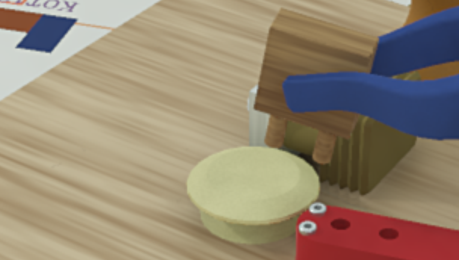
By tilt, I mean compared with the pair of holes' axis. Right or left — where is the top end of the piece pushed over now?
It is pushed over to the right.
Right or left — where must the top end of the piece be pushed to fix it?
It must be pushed to the left.
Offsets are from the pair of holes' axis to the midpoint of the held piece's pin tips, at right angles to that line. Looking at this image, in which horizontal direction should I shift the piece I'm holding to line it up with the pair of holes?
To the right.
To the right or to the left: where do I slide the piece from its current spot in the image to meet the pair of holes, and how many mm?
To the right, 25 mm
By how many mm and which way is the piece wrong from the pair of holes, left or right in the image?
25 mm left
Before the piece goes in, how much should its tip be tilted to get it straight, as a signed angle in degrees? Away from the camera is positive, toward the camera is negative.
-4°
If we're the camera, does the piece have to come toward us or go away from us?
toward us
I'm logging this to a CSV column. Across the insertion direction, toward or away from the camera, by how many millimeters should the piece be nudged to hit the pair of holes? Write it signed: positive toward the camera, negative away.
7
